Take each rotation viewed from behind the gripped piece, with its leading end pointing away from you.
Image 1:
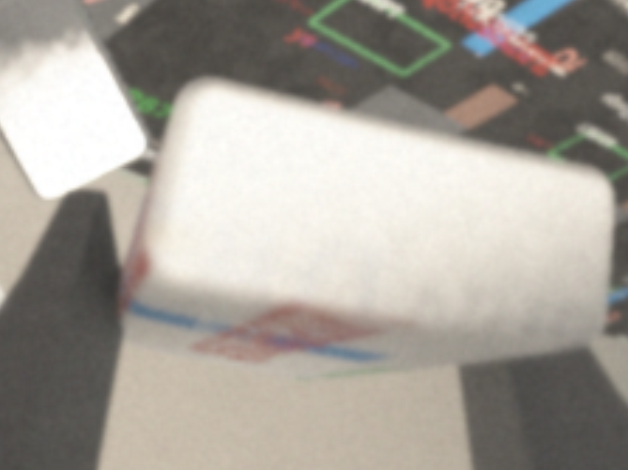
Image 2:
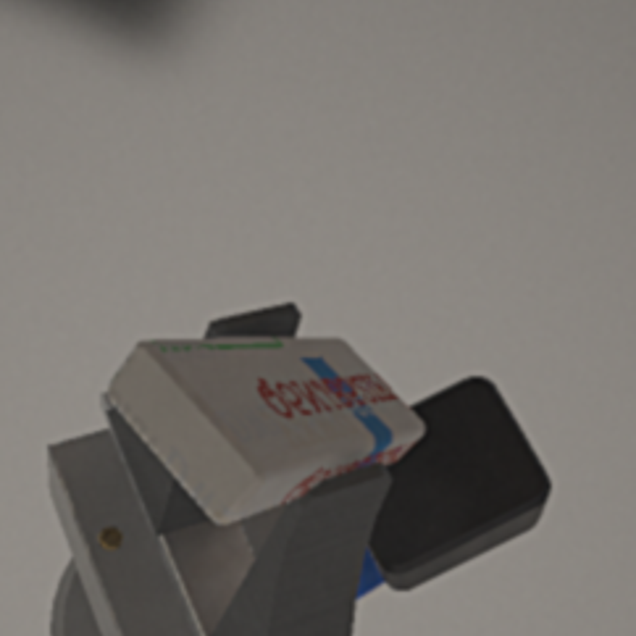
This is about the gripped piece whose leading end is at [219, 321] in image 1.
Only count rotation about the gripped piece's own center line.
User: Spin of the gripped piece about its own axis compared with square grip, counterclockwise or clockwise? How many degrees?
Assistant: clockwise, 10 deg
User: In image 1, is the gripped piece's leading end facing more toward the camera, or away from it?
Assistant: away
